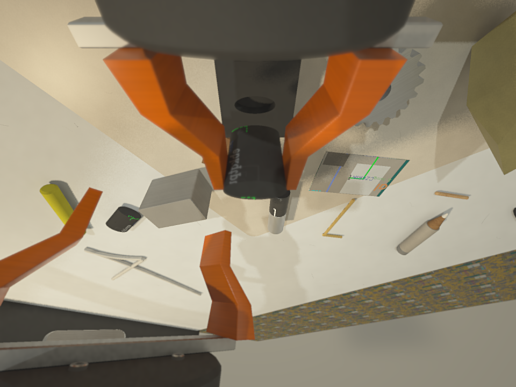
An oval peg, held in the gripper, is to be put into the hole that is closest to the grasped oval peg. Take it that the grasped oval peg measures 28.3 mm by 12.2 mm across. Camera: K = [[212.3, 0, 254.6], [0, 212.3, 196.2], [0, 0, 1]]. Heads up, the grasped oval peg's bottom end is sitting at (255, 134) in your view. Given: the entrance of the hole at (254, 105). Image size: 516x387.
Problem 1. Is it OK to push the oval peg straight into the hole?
Yes. It's lined up and straight, so slide it straight in.

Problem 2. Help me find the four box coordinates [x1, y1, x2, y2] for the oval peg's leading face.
[231, 125, 279, 143]

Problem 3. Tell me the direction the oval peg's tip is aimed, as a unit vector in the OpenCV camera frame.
[0.00, -0.75, 0.66]

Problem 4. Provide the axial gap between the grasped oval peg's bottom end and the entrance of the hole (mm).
37.1 mm

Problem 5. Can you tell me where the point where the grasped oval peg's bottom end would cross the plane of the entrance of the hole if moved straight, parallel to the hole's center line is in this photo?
(254, 105)

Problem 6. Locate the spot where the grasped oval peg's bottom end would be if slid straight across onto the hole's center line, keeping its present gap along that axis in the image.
(255, 134)

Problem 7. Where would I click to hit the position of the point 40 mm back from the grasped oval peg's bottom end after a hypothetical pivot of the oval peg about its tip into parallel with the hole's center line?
(255, 183)
